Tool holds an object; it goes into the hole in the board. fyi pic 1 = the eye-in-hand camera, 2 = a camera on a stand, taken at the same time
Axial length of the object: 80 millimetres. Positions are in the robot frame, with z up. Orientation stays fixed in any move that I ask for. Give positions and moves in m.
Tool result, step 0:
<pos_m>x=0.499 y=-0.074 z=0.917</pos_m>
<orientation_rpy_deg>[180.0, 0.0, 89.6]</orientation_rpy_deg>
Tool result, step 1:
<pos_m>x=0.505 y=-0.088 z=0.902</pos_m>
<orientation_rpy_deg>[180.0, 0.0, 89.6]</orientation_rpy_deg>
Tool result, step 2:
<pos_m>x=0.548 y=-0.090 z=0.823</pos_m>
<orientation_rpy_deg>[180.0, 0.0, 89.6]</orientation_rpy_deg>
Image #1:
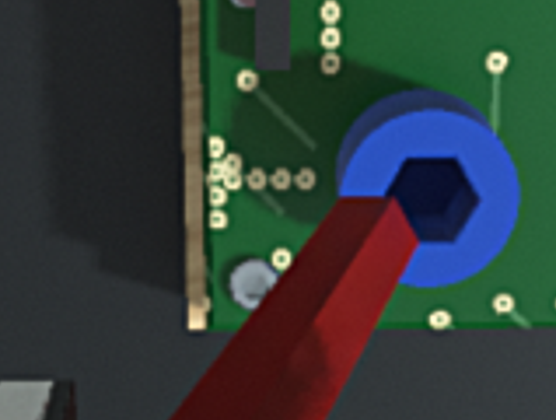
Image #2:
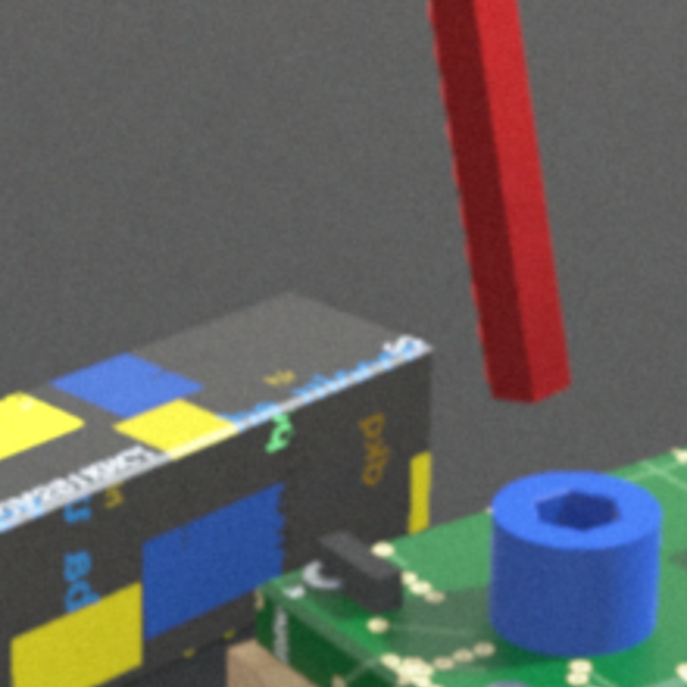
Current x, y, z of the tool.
x=0.548 y=-0.090 z=0.823
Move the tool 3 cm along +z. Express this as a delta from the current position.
x=0.000 y=0.000 z=0.030
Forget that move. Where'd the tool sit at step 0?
x=0.499 y=-0.074 z=0.917
